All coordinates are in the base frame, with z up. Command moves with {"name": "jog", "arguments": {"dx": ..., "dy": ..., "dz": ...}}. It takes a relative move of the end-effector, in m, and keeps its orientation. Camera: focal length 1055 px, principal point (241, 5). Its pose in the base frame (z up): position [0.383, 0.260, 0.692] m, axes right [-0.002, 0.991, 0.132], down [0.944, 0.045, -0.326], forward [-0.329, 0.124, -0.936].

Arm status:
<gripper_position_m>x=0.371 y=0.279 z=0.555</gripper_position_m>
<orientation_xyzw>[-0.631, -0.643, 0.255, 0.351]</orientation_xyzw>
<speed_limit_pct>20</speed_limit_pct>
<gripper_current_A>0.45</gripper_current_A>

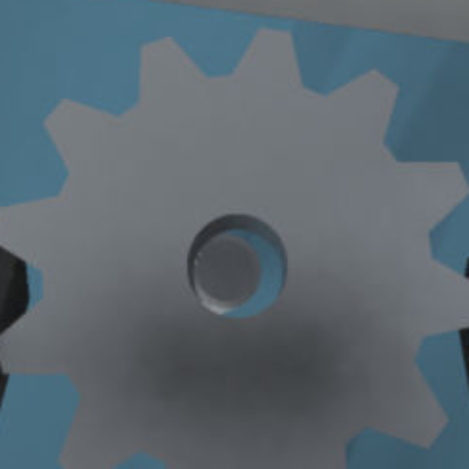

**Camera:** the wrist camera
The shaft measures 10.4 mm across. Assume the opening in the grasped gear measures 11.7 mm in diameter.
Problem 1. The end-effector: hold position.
{"name": "jog", "arguments": {"dx": 0.000, "dy": 0.000, "dz": 0.000}}
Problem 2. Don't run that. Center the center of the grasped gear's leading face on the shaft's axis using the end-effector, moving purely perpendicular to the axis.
{"name": "jog", "arguments": {"dx": -0.001, "dy": 0.000, "dz": 0.000}}
